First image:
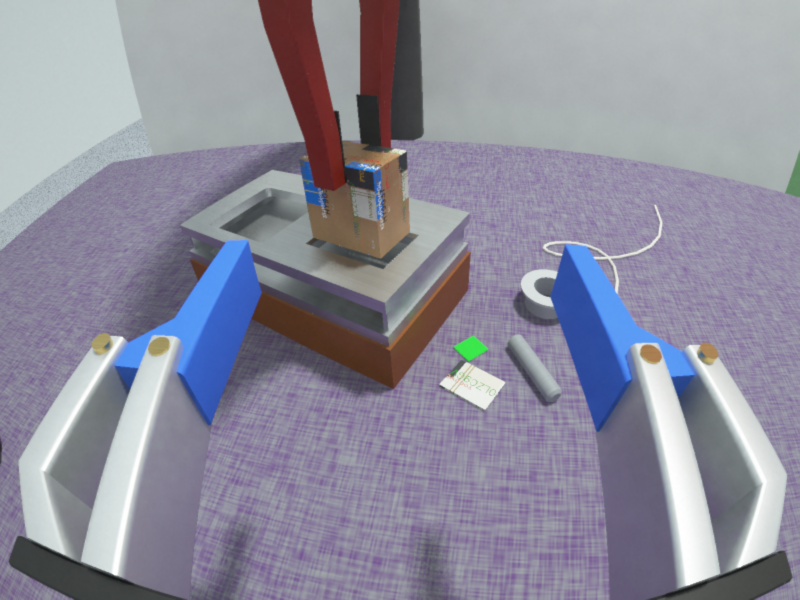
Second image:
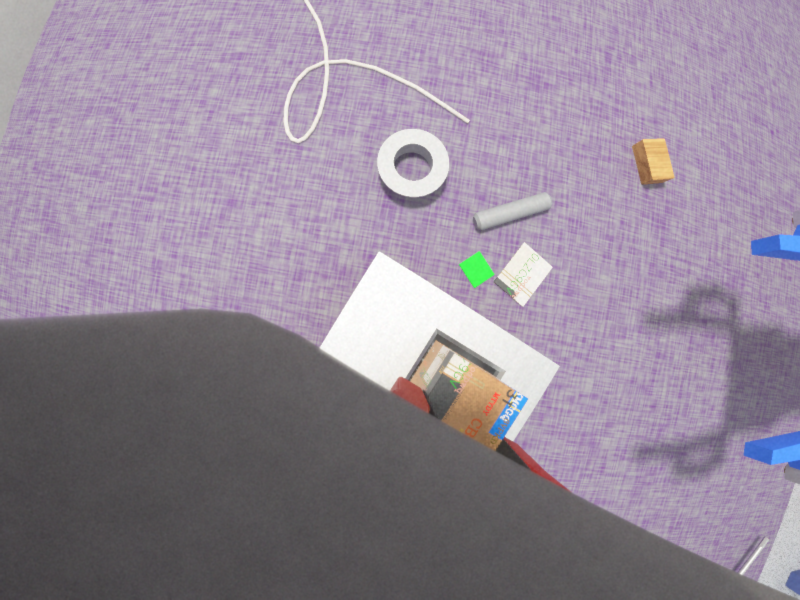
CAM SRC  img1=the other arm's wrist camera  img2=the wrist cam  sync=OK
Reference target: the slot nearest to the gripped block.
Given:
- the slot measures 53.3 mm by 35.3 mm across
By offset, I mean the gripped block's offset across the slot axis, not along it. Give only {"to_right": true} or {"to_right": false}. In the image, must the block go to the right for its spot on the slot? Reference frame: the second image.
{"to_right": true}

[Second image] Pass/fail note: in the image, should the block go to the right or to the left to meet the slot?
To the right

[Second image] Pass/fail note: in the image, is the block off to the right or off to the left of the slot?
Off to the left
